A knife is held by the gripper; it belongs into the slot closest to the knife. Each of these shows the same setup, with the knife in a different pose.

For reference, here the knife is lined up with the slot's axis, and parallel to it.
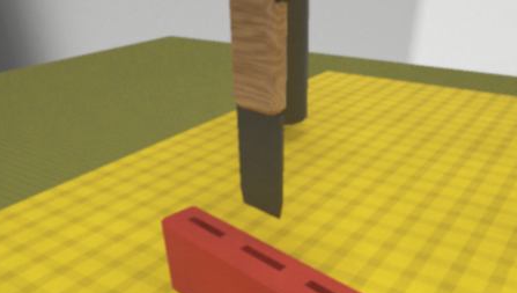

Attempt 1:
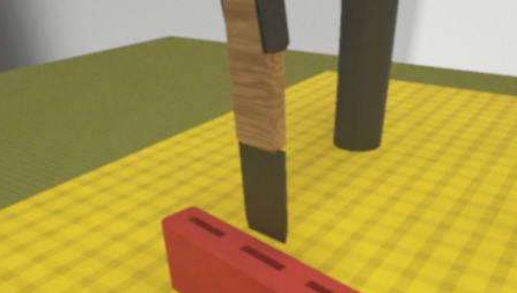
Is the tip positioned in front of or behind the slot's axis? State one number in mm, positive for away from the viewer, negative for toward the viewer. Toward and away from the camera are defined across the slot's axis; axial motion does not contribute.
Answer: +2.7
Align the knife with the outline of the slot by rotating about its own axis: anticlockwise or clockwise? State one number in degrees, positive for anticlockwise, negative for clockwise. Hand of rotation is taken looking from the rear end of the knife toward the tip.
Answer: -3
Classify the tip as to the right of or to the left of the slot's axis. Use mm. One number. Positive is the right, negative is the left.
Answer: +2.5
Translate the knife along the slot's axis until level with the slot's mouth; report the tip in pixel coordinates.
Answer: [267, 254]
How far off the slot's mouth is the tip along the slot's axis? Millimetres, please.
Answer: 10.9 mm

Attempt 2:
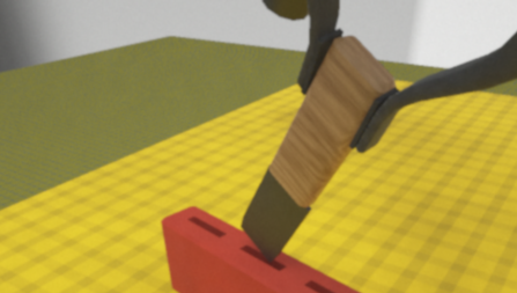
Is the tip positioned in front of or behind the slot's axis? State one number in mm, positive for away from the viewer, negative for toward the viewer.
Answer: +1.7
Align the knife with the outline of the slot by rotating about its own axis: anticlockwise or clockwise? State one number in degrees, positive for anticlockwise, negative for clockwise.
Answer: 0
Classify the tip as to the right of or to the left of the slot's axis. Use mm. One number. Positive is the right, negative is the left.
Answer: -3.2
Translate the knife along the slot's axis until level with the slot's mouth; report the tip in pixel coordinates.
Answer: [256, 255]
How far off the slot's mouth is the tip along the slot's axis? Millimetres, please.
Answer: 6.8 mm

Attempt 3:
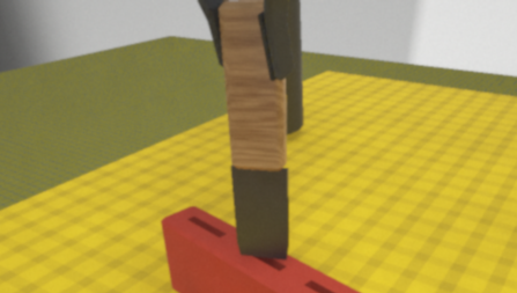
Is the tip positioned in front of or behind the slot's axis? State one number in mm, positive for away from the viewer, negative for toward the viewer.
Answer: -2.3
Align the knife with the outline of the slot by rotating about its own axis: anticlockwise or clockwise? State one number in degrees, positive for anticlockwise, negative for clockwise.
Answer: -30
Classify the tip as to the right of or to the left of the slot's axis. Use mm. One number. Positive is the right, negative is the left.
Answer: +0.6
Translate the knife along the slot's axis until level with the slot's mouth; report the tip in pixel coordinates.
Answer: [263, 259]
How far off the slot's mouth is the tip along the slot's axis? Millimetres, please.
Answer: 1.8 mm

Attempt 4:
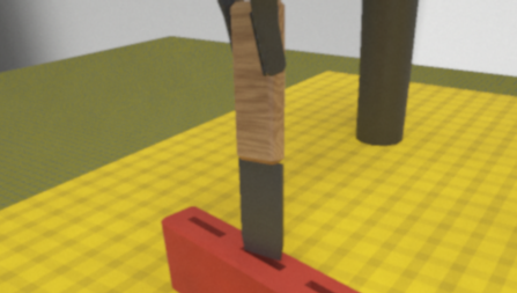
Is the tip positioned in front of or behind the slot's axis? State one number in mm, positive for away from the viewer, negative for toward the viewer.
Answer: 0.0
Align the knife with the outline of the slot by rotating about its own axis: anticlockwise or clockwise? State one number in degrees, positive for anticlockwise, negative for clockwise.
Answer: -5
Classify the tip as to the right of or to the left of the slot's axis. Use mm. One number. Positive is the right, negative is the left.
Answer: 0.0
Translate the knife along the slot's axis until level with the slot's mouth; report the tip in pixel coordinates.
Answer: [262, 257]
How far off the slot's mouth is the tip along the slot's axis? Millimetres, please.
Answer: 1.6 mm
